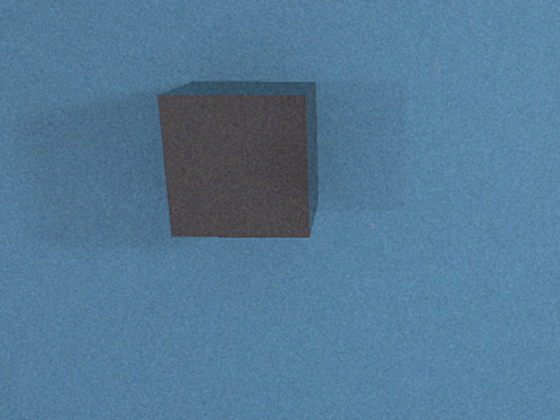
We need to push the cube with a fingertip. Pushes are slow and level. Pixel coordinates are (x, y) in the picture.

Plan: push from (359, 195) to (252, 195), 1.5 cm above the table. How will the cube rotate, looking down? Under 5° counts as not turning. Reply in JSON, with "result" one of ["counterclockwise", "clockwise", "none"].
{"result": "clockwise"}
